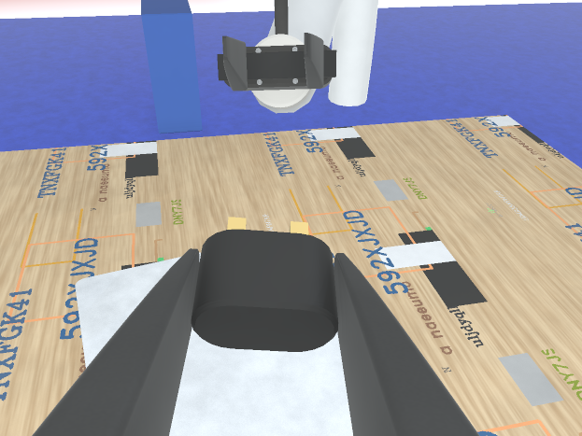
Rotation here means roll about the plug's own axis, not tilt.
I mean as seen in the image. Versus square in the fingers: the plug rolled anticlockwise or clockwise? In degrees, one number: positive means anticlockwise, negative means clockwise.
-3

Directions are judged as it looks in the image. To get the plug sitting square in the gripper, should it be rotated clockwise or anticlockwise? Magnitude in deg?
3 degrees anticlockwise

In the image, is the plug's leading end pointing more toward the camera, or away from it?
Away
